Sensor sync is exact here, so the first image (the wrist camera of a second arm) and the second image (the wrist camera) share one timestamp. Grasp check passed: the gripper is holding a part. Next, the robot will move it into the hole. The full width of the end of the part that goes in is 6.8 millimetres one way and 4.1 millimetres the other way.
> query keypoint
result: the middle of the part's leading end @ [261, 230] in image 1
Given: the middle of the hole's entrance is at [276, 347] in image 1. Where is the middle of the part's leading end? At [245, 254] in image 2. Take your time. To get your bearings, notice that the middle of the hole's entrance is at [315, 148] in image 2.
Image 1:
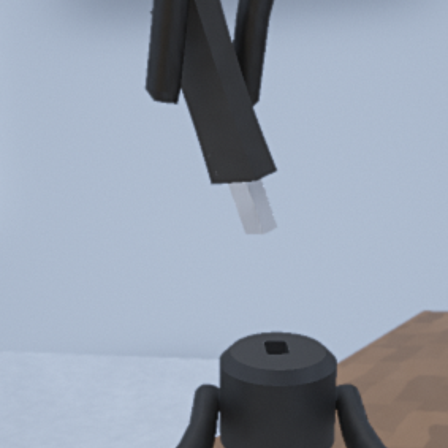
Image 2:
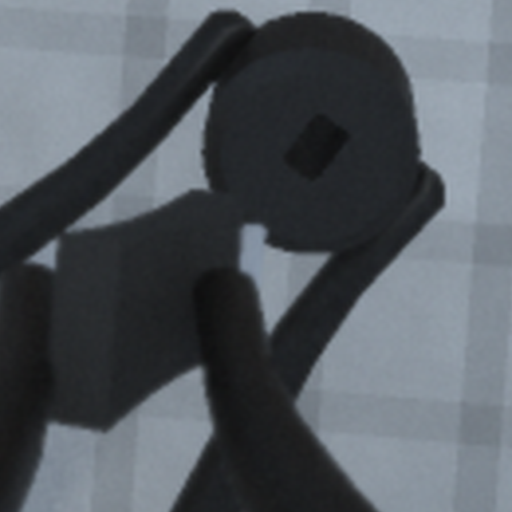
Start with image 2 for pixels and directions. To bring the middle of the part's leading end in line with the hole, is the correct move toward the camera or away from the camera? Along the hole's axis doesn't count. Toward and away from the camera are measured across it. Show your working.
Image 2: leading end at [245, 254], hole at [315, 148]
Image 1: leading end at [261, 230], hole at [276, 347]
Let g be the gap along the axis, d the offset away from image 2's camera, and s the offset to the right in image 2
s ≈ -6.9 mm
In image 2 it looks 11.7 mm out along the axis: 0.3 g + 0.95 d + 0.05 s = 11.7
In image 1 it looks 23.7 mm out along the axis: 0.92 g - 0.31 d + 0.24 s = 23.7
Solving: g = 28.8 mm, d = 3.6 mm
Final answer: Toward
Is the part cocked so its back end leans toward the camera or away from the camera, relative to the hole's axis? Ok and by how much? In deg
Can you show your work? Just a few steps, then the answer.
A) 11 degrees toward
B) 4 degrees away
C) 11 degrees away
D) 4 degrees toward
Leading end at [245, 254]
30 mm back along its center line: [152, 299]
If it were straight, that would be at [231, 371]
The difference has a component of 56.9 px toward the camera
At about 10.08 px/mm, that's 56.9 / 10.08 = 5.6 mm
Its back end leans asin(5.6 / 30) = 11° that way, so its leading end points away from the camera
Final answer: A
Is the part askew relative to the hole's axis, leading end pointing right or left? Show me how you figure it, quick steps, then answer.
Leading end at [245, 254]
30 mm back along its center line: [152, 299]
If it were straight, that would be at [231, 371]
The difference has a component of 84.2 px left
At about 10.88 px/mm, that's 84.2 / 10.88 = 7.7 mm
Its back end leans asin(7.7 / 30) = 15° that way, so its leading end points right
Final answer: Right
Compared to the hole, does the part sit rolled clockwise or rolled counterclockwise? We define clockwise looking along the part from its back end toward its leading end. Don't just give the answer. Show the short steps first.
Across its leading end, its midline runs from [243, 286] to [248, 223]
Matched to the hole, that would run from [227, 278] to [264, 230]
So it's rolled about 33° counterclockwise
Final answer: Counterclockwise
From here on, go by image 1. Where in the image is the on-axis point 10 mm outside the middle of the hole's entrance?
[276, 305]
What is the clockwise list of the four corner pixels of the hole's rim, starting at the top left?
[263, 340], [285, 340], [289, 353], [267, 354]
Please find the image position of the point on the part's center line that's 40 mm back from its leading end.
[196, 39]
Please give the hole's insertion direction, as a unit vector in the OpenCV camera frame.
[0.00, 0.96, 0.27]
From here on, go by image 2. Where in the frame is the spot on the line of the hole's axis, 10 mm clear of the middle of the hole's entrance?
[315, 174]
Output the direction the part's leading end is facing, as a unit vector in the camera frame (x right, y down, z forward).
[0.40, -0.01, 0.92]
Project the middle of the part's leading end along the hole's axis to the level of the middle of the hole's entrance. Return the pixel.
[256, 170]
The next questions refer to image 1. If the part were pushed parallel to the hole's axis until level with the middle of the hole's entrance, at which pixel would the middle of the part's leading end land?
[260, 359]
